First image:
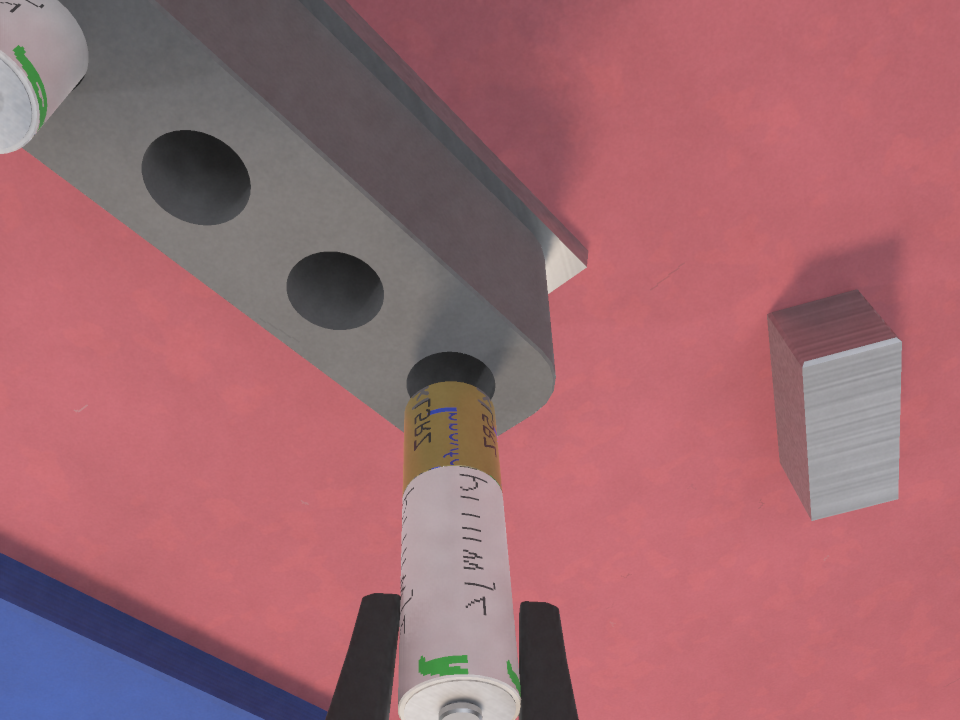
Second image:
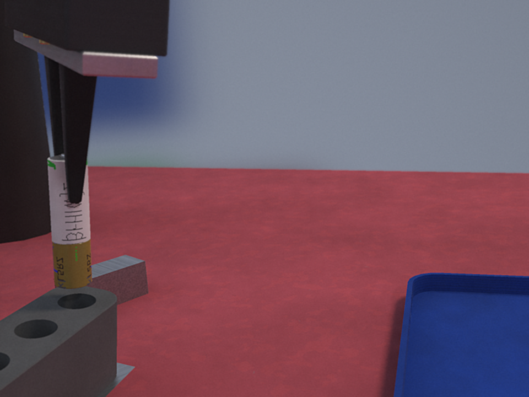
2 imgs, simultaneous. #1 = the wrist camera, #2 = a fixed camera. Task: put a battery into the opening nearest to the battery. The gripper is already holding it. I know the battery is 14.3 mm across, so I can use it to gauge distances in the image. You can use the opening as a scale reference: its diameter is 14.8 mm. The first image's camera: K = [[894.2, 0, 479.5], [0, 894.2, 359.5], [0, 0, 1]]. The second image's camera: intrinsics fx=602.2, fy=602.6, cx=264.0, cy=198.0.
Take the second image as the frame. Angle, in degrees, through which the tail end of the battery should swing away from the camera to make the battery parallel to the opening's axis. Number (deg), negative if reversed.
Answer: -3
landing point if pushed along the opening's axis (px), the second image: (73, 301)
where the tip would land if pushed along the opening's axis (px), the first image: (451, 379)
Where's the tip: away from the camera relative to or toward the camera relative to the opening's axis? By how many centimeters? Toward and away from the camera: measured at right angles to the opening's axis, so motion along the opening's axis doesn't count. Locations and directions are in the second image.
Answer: toward, 0.03 cm
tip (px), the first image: (449, 413)
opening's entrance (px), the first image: (450, 385)
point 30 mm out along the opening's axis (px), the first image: (445, 529)
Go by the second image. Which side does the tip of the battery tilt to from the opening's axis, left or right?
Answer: right
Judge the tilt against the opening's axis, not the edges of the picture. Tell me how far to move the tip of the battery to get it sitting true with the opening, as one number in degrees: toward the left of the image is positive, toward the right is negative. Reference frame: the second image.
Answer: 2°
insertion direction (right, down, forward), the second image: [-0.07, 0.96, 0.26]
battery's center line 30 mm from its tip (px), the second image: (69, 209)
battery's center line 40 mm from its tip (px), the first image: (457, 635)
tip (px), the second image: (73, 282)
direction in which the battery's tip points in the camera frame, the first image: [-0.05, -0.64, 0.77]
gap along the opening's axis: 0.81 cm
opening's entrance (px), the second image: (77, 301)
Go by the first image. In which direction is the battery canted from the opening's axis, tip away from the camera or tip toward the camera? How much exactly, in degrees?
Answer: away, 1°
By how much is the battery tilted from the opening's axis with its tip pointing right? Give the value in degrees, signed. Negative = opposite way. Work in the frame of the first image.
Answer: -3
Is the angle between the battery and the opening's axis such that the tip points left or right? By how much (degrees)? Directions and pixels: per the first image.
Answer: left, 3°
